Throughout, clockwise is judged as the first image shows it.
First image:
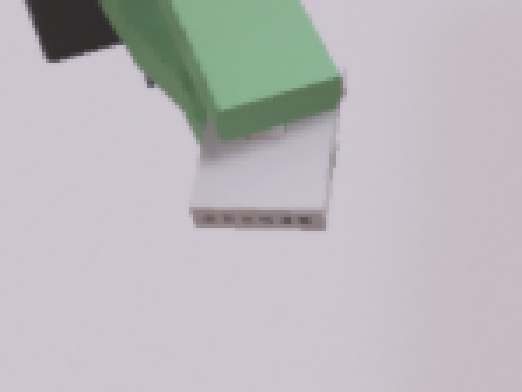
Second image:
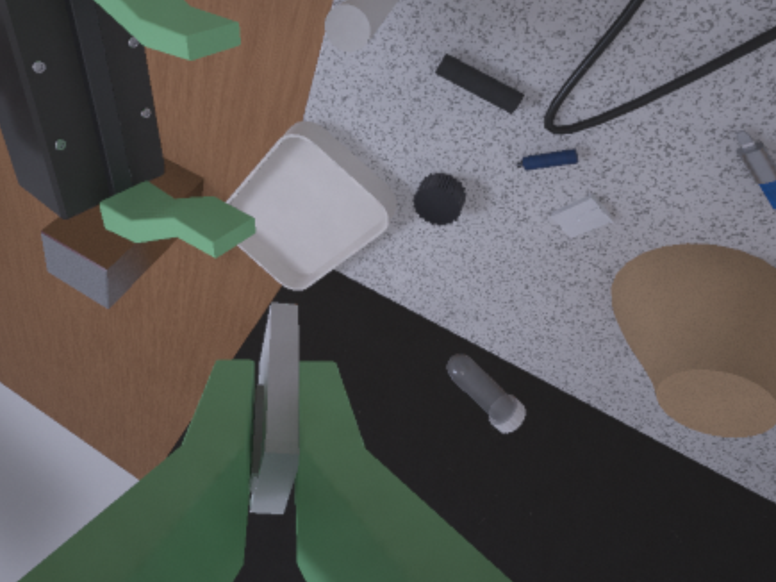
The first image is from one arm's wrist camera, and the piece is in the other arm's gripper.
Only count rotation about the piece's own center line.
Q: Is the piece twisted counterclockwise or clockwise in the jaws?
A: counterclockwise
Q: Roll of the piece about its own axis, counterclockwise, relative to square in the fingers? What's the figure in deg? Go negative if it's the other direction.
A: 6
